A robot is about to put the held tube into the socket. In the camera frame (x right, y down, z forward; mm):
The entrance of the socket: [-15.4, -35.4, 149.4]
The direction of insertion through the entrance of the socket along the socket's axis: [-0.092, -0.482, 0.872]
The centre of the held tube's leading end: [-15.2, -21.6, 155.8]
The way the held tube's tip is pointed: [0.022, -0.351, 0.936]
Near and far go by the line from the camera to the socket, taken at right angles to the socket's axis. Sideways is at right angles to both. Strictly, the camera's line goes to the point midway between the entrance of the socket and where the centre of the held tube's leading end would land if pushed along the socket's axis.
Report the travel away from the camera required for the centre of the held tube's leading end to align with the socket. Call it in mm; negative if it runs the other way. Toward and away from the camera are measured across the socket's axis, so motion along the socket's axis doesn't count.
-15.2

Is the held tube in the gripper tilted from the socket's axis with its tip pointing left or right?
right

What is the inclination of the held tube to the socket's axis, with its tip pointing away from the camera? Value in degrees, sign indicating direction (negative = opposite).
8

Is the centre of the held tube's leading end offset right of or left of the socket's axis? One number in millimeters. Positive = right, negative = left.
0.6
